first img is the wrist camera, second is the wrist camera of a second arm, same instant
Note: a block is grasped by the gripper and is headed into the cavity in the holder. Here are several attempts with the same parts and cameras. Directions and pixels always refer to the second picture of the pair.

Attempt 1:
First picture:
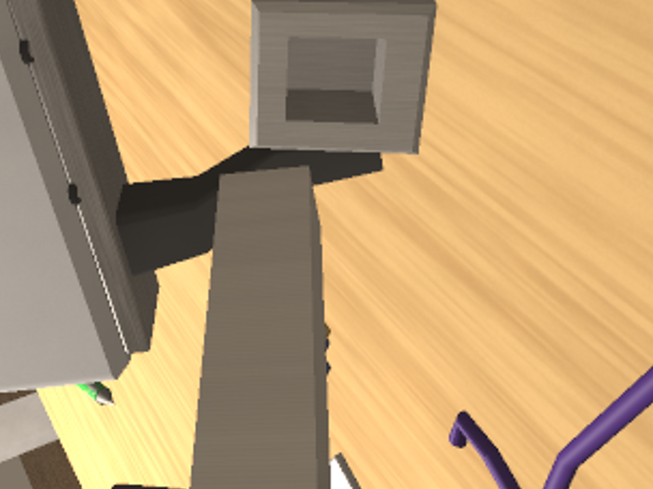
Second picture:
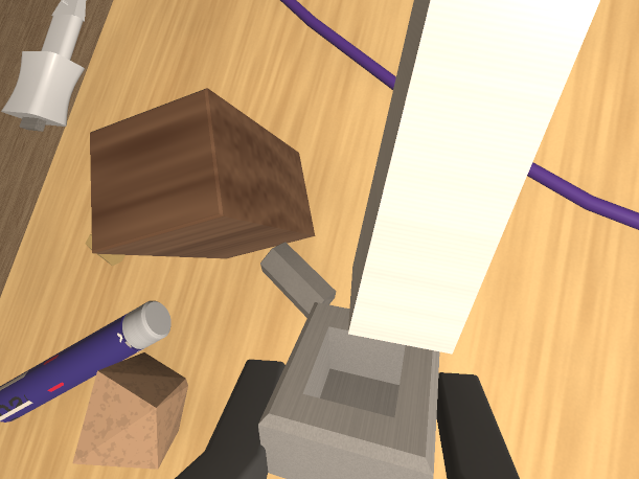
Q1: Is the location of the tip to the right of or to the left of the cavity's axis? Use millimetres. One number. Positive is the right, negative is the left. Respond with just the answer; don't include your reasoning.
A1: 7

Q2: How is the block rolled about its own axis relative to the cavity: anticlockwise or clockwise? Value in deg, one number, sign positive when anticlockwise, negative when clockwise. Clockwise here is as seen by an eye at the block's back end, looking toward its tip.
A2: 10.9

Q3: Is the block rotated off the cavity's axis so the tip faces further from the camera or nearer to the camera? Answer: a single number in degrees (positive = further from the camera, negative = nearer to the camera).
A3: 1.4

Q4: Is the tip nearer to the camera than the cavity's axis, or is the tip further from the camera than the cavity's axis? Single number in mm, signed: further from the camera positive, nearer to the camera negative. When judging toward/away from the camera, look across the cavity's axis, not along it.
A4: -12
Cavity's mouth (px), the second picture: (357, 366)
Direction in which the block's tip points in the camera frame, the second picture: [-0.15, 0.89, 0.43]
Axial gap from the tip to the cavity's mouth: 28 mm

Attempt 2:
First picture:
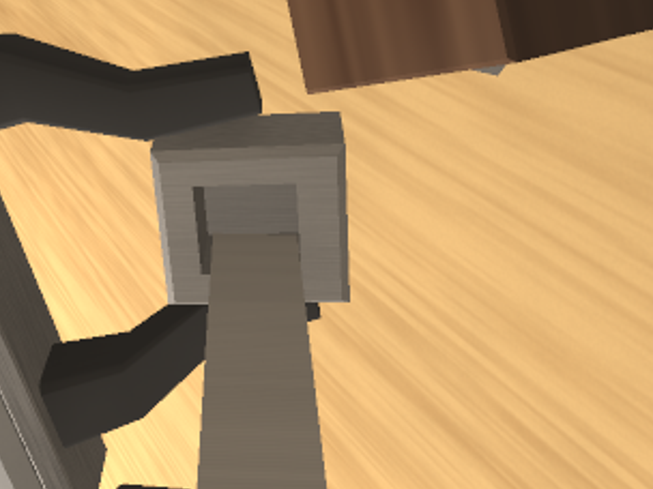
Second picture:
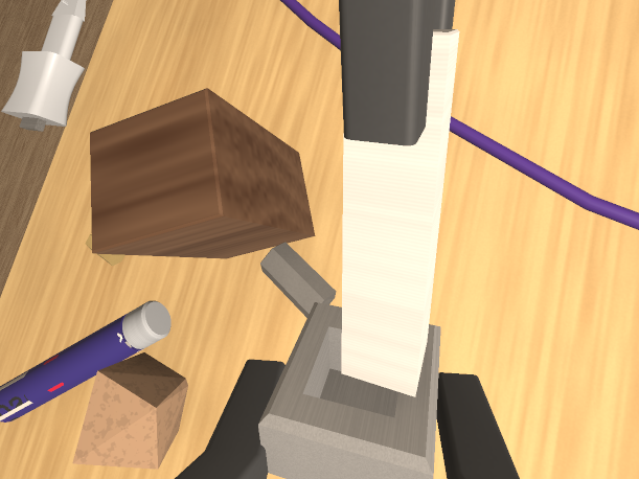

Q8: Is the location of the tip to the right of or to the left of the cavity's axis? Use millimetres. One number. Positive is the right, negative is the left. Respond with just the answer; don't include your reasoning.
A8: 6

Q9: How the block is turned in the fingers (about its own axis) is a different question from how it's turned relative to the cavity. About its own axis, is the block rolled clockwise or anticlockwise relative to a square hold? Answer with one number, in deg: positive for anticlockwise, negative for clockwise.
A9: 0.0

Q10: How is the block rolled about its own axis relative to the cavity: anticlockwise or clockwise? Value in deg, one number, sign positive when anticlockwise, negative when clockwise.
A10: -4.9

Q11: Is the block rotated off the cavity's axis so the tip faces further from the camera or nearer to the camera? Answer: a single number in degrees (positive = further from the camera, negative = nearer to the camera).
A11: -2.8

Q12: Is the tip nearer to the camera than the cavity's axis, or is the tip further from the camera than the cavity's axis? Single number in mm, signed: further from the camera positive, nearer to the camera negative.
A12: 0
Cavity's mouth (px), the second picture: (357, 366)
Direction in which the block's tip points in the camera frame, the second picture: [0.00, 0.94, 0.35]
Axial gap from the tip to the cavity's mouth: 3 mm

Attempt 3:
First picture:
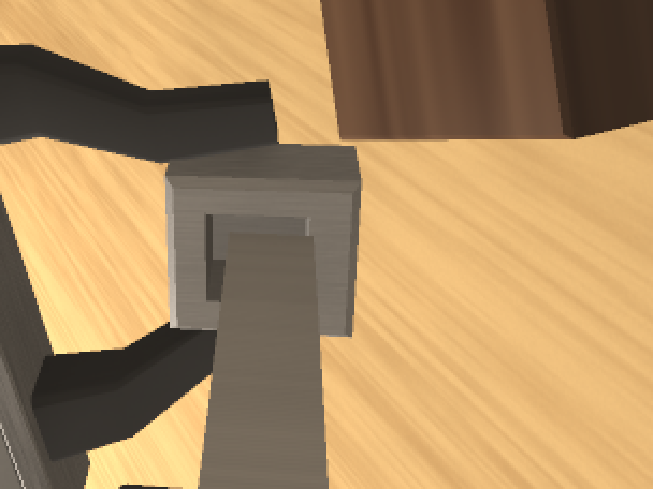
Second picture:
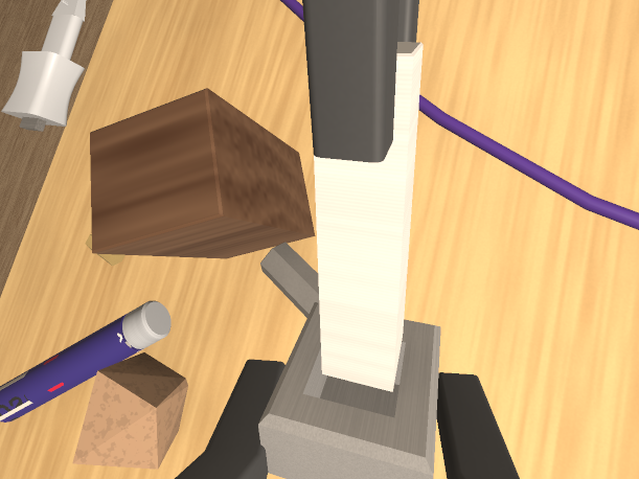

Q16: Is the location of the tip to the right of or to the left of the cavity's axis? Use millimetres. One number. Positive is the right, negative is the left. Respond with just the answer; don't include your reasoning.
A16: 1

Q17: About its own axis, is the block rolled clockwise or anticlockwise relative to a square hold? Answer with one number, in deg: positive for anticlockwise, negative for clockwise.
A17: 0.0

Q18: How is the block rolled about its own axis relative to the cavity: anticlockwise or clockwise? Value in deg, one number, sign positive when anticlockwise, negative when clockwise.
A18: -0.7

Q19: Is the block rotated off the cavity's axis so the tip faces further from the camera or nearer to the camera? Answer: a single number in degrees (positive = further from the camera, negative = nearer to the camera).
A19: 0.0

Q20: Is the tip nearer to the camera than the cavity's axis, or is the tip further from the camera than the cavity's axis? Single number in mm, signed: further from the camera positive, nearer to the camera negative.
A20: 2
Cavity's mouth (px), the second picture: (357, 366)
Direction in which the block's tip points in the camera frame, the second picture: [0.02, 0.92, 0.39]
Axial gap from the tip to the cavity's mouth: 1 mm

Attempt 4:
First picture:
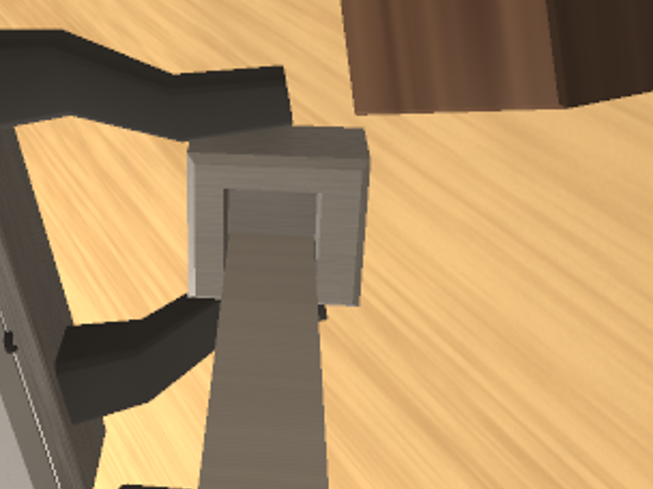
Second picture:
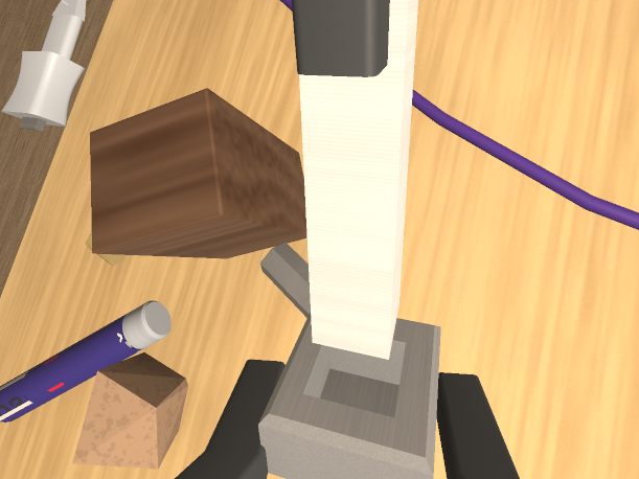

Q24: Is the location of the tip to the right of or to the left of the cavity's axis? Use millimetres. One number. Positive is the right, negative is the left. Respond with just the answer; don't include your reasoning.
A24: 0

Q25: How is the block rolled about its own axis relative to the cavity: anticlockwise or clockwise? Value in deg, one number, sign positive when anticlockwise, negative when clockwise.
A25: 0.0

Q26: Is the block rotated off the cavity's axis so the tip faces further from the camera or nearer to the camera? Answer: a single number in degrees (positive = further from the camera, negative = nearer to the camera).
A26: 0.0

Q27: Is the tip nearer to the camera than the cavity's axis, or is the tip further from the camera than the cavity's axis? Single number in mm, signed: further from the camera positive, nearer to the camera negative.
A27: 0
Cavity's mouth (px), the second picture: (357, 366)
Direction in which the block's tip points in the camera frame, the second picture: [0.02, 0.92, 0.39]
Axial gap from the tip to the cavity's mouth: 12 mm

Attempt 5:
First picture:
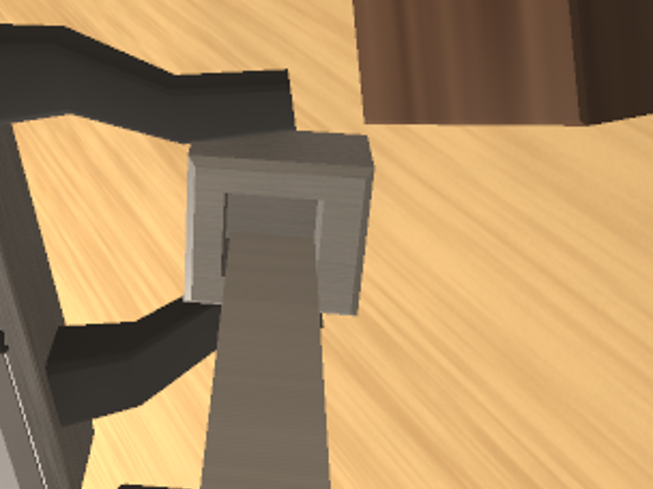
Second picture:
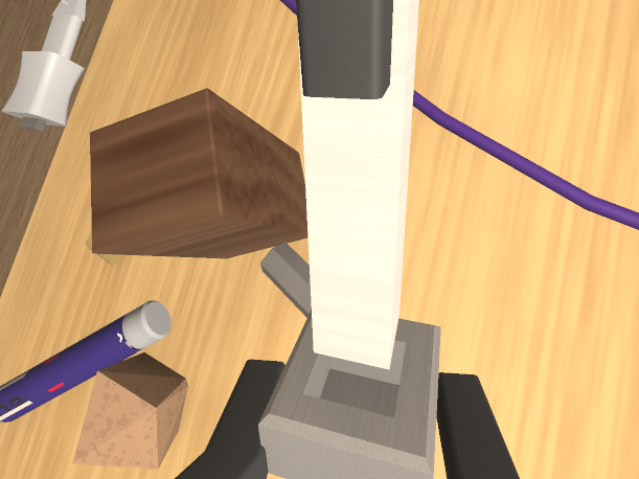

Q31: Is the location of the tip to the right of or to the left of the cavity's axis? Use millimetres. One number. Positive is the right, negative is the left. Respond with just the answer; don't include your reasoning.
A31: 0

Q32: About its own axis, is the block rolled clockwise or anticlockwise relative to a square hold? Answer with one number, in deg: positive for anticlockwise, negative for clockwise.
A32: -1.9

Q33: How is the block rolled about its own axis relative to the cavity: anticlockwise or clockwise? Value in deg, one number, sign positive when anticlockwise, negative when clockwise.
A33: 0.0

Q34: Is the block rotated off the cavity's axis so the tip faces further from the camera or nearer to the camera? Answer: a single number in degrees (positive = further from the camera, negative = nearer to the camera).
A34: -0.1

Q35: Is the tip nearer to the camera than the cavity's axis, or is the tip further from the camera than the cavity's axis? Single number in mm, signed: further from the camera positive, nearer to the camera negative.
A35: 0
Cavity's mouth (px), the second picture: (357, 366)
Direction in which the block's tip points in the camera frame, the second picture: [0.02, 0.92, 0.39]
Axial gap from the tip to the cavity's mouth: 10 mm
